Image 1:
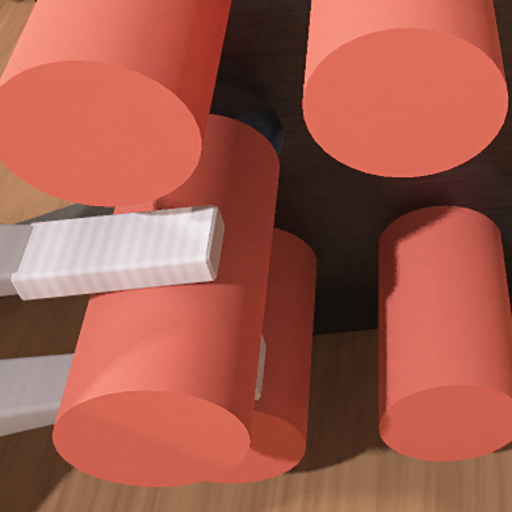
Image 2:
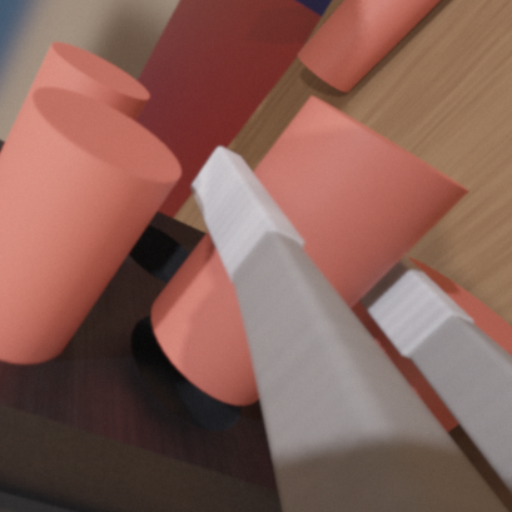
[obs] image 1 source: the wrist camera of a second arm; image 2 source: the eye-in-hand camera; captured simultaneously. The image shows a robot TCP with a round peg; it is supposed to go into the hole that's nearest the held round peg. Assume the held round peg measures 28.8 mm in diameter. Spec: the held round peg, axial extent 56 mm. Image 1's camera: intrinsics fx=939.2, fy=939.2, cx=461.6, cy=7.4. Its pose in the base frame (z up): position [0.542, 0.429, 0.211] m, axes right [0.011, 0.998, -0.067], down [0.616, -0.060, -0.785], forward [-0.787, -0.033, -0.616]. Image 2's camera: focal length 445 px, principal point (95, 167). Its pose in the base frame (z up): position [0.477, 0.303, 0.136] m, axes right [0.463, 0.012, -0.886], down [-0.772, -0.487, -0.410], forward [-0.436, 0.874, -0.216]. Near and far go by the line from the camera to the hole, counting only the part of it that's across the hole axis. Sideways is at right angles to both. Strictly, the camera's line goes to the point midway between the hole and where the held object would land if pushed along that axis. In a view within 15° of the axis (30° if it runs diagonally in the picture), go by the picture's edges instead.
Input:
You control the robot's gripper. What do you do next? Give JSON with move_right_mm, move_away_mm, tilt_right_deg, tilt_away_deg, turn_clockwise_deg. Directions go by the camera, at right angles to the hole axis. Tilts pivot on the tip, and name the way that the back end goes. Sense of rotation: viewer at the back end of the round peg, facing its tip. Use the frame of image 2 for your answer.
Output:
{"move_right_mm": 0.0, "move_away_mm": -0.2, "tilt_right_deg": 0, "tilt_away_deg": 0, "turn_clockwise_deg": 0}
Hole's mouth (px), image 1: (210, 135)
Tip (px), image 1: (205, 165)
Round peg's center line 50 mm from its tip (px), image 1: (159, 406)
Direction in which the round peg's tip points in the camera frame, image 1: [-0.07, -0.62, 0.78]
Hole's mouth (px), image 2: (186, 366)
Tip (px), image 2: (206, 343)
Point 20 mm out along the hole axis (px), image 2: (236, 307)
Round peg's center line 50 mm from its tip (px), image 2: (362, 164)
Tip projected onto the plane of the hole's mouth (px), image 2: (186, 366)
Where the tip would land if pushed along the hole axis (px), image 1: (211, 135)
